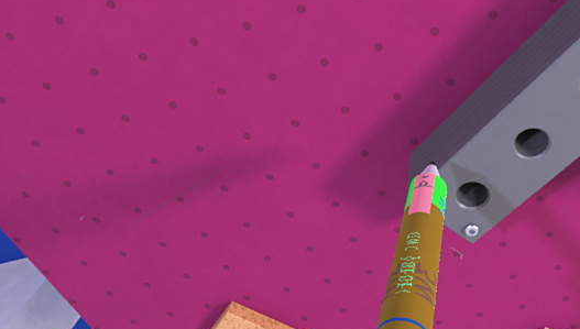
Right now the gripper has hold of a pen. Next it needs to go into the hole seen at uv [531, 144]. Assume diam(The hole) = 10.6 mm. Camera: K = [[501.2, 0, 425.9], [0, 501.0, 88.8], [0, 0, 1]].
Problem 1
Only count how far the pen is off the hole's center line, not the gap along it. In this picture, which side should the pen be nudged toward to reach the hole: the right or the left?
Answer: It should be nudged toward the right.

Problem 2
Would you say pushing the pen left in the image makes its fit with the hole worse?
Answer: Yes

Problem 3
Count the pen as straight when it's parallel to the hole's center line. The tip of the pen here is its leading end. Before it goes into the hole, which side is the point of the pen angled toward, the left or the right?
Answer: It's angled toward the right.

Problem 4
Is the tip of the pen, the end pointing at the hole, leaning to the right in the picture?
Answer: Yes

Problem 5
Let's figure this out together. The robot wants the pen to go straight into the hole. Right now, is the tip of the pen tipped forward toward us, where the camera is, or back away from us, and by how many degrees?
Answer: Back away from us, 7 degrees.

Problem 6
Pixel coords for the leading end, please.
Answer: (432, 163)

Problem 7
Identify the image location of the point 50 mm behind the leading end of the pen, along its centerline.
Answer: (412, 283)

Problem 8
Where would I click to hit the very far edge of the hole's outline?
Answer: (533, 157)

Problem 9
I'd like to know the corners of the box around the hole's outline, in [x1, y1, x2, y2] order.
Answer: [515, 129, 548, 158]

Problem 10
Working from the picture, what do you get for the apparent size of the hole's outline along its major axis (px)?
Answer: 34 px

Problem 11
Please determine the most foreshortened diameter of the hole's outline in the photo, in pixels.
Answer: 28 px

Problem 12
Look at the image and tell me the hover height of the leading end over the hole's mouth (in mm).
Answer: 9.9 mm

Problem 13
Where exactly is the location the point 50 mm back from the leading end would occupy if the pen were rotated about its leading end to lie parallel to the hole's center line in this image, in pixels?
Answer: (430, 304)

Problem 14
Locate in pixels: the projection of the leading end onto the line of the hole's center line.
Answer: (537, 162)
